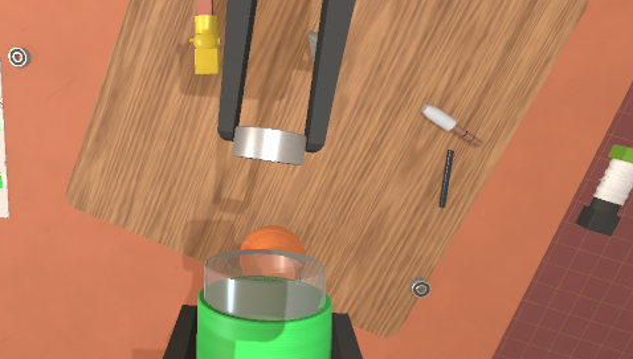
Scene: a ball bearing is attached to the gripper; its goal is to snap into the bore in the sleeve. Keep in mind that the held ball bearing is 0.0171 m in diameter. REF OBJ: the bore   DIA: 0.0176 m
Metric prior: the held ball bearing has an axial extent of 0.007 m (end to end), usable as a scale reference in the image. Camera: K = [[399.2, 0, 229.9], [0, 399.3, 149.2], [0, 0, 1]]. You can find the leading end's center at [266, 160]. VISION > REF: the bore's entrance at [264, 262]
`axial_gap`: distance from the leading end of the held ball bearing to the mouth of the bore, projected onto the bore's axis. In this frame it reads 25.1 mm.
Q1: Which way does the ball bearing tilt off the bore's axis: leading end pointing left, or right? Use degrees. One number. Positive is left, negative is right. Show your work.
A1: Leading end at [266, 160]
10 mm back along its center line: [272, 119]
If it were straight, that would be at [267, 118]
The difference has a component of 5.2 px right
At about 4.22 px/mm, that's 5.2 / 4.22 = 1.2 mm
Its back end leans asin(1.2 / 10) = 7° that way, so its leading end points left
Answer: 7

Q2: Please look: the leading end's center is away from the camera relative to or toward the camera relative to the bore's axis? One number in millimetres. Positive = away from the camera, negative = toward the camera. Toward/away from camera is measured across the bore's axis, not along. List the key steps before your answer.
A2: Leading end at [266, 160], bore at [264, 262]
Gap along the axis ≈ 25.1 mm
Pushed straight in, it lands at [264, 266]
Its miss has a component of 3.5 px toward the camera
Scale that way ≈ 1.14 px/mm
Offset = 3.5 / 1.14 = 3.1 mm
Answer: -3.1

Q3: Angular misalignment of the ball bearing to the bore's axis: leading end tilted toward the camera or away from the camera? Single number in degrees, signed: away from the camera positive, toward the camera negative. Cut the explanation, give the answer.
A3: -2

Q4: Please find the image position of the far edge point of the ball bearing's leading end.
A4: [266, 161]

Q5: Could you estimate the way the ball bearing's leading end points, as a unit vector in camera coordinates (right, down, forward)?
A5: [-0.14, 0.99, -0.03]

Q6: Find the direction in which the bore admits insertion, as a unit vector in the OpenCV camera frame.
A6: [-0.02, 1.00, -0.01]

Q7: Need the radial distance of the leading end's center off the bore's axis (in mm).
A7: 3.1 mm
